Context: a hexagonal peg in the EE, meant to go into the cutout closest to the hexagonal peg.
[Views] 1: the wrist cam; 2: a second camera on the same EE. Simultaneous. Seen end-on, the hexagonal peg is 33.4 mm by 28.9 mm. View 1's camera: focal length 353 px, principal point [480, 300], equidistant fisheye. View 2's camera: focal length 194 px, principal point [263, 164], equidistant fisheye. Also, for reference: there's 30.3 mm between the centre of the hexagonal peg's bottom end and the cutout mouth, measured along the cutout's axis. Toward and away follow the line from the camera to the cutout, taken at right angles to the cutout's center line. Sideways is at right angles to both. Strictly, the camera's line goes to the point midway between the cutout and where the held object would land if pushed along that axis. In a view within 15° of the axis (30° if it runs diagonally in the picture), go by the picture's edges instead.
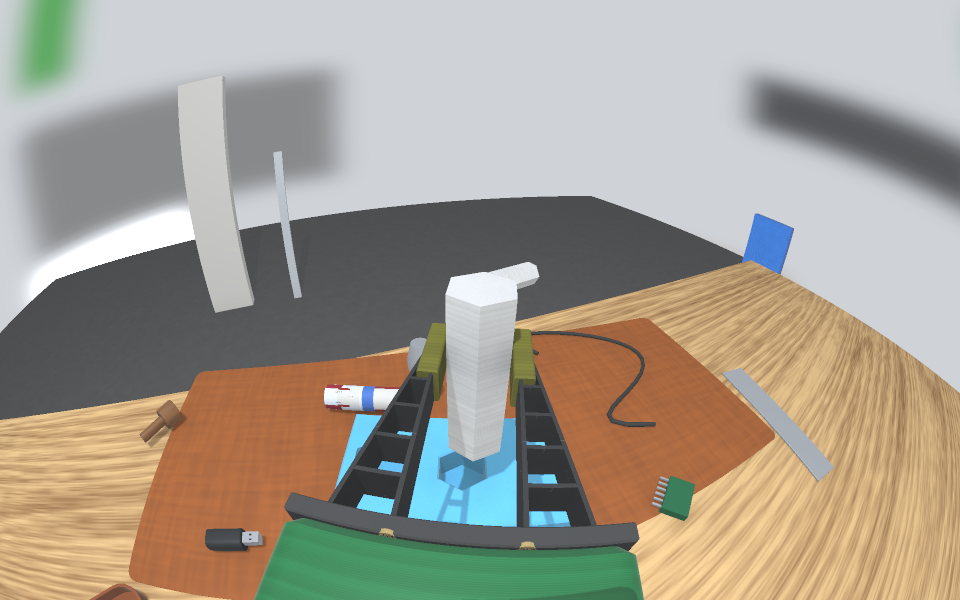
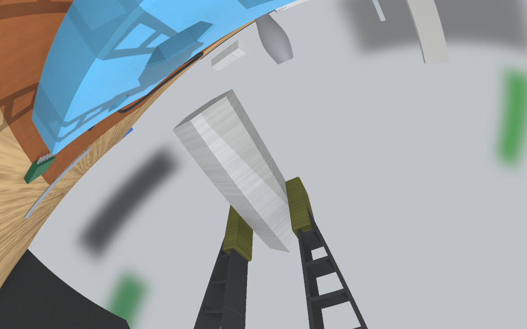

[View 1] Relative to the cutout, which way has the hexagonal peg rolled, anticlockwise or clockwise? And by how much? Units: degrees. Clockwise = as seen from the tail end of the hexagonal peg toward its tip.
6° clockwise
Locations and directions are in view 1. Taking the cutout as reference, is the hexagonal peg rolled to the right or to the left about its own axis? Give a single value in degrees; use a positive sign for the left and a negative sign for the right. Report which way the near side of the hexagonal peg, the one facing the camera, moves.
+6
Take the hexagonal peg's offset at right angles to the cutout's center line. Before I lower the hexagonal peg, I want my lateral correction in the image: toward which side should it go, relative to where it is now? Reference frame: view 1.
The left.
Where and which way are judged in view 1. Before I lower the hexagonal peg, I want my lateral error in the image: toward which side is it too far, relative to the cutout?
The right.
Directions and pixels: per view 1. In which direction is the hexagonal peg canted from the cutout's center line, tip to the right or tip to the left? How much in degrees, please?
0°
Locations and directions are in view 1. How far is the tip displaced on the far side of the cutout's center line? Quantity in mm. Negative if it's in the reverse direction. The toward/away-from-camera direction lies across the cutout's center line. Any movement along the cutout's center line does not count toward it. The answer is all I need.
+0.2
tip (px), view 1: [475, 438]
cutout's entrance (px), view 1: [462, 467]
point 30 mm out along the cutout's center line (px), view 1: [462, 438]
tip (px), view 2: [202, 108]
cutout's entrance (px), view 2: [180, 44]
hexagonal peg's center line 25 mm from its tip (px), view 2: [230, 150]
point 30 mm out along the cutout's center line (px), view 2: [215, 99]
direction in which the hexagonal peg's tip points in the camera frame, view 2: [-0.46, -0.75, -0.47]
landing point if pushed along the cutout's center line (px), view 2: [168, 53]
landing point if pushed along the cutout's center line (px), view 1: [473, 467]
